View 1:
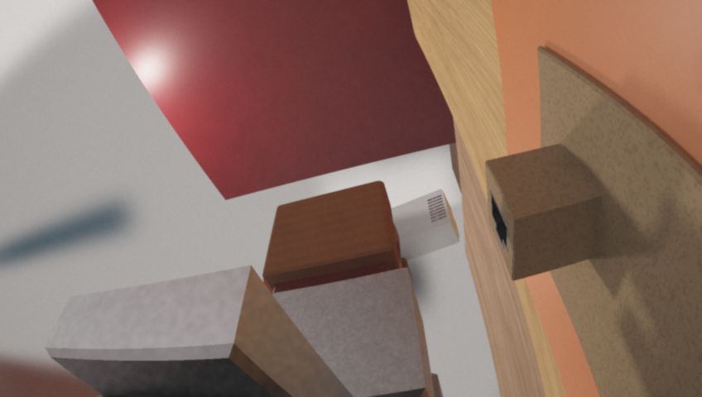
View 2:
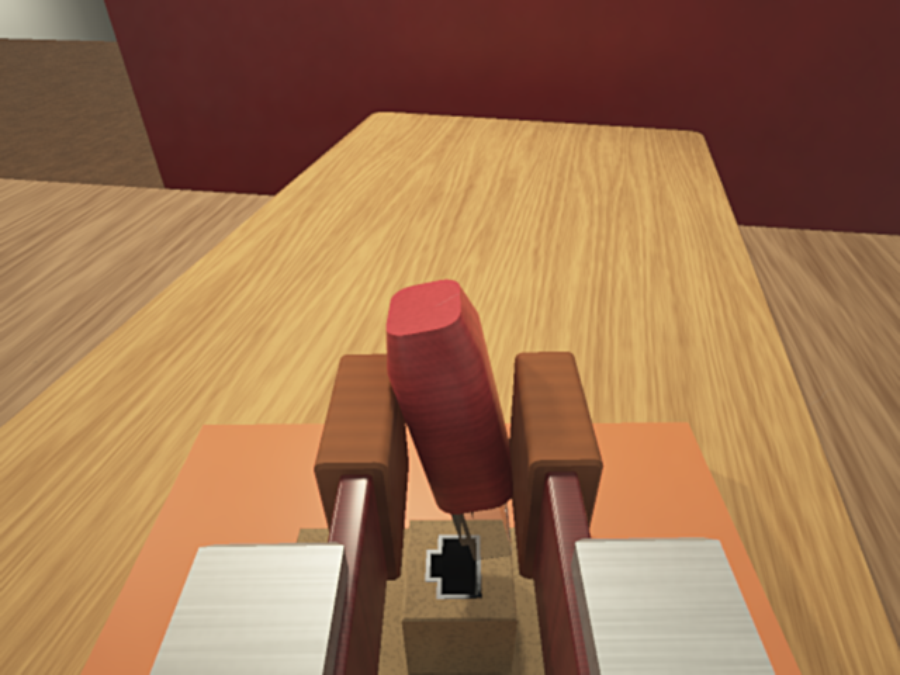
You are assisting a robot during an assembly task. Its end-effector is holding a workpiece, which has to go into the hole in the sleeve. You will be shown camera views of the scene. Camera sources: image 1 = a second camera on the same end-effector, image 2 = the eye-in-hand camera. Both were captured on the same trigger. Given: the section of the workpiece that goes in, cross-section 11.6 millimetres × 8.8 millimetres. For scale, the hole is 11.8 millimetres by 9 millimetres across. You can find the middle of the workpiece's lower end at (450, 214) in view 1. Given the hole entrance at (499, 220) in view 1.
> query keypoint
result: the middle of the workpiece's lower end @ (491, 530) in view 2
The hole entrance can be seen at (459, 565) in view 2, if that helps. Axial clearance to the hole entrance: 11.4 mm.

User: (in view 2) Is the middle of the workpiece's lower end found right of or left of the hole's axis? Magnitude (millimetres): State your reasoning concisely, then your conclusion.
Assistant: Tip at (491, 530), hole at (459, 565)
Gap along the axis ≈ 11.4 mm
Pushed straight in, it lands at (489, 566)
Its miss has a component of 30.6 px right
Scale that way ≈ 5.23 px/mm
Offset = 30.6 / 5.23 = 5.9 mm
=> Right, 5.9 mm
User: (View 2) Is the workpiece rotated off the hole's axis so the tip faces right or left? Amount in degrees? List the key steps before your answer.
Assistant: Tip at (491, 530)
30 mm back along its center line: (454, 406)
If it were straight, that would be at (498, 408)
The difference has a component of 44.0 px left
At about 6.72 px/mm, that's 44.0 / 6.72 = 6.5 mm
Its rear end leans asin(6.5 / 30) = 13° that way, so its tip points right
=> Right, 13°
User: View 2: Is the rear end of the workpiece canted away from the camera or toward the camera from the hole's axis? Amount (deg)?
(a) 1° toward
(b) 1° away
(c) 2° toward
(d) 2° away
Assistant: d
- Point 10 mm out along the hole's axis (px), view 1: (459, 230)
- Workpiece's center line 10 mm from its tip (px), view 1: (410, 229)
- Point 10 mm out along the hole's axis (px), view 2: (459, 534)
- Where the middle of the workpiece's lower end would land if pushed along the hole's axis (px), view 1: (499, 202)
